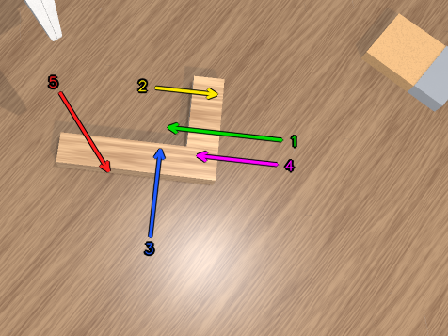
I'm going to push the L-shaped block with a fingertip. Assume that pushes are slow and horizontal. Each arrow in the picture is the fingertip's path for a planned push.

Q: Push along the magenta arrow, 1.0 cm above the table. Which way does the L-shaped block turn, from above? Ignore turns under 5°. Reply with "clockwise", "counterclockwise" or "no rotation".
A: no rotation
